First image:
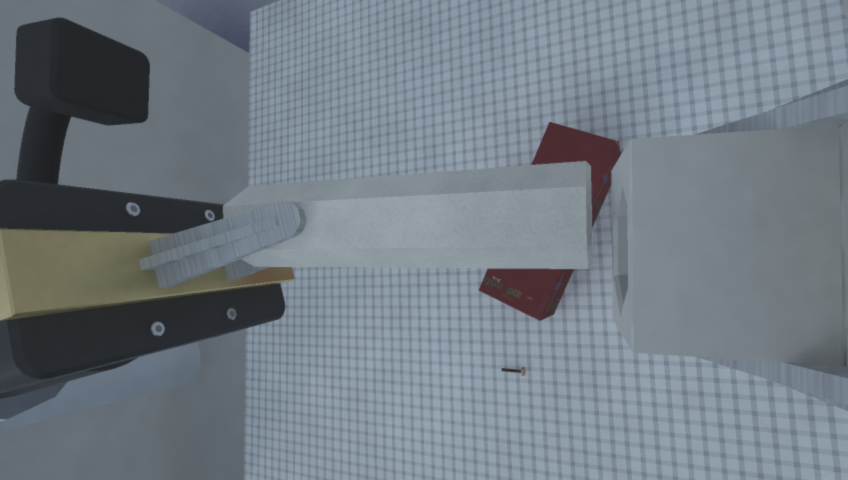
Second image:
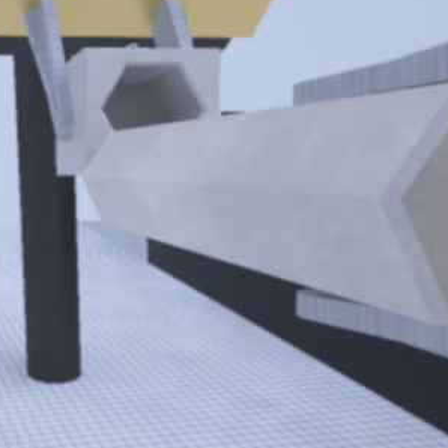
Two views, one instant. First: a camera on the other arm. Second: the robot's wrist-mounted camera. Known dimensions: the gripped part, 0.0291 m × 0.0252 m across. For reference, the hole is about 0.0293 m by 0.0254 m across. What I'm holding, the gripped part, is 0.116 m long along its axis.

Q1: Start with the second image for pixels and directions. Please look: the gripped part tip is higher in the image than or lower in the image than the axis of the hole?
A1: lower
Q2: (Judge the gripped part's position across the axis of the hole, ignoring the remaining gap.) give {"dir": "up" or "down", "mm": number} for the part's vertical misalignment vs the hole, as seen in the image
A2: {"dir": "down", "mm": 18}
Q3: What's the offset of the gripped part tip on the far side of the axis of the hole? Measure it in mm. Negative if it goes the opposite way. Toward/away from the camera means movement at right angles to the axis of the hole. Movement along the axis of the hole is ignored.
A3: -13
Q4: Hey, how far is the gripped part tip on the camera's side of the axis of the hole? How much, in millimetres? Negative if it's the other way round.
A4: 13
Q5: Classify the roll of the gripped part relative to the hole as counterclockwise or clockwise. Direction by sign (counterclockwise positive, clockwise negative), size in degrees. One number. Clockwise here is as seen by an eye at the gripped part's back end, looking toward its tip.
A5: -5
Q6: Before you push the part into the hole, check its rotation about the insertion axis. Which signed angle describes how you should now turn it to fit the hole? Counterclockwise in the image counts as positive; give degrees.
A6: +5°
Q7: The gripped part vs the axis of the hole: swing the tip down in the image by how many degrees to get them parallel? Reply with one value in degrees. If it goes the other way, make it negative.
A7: 3
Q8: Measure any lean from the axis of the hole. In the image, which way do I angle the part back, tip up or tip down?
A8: Tip down
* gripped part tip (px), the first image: (591, 215)
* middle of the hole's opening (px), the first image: (619, 245)
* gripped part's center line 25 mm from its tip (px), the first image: (499, 218)
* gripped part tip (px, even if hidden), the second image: (131, 179)
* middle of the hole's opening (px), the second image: (153, 109)
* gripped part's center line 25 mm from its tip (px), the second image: (167, 182)
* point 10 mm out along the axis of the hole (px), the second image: (167, 104)
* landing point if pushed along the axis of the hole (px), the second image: (126, 180)
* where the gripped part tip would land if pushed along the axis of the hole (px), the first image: (610, 214)
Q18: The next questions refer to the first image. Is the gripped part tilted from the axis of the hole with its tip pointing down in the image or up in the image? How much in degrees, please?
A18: 1° up
